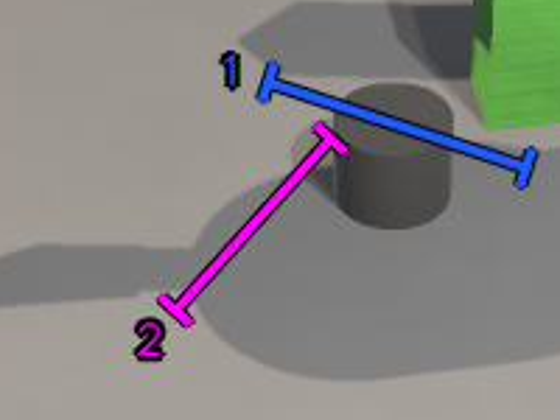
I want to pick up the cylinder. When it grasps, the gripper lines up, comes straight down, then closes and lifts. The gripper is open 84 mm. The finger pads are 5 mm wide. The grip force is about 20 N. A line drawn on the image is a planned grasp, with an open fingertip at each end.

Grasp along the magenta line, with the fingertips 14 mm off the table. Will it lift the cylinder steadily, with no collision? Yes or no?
No
